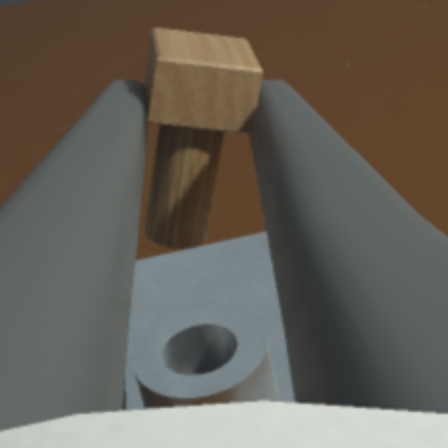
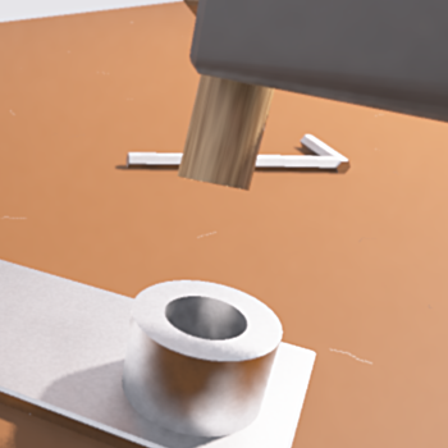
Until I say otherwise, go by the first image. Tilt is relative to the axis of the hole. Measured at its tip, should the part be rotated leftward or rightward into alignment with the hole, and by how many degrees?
Rightward, 20°
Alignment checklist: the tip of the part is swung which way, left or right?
left
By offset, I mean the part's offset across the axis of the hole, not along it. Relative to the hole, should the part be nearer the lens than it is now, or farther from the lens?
Nearer
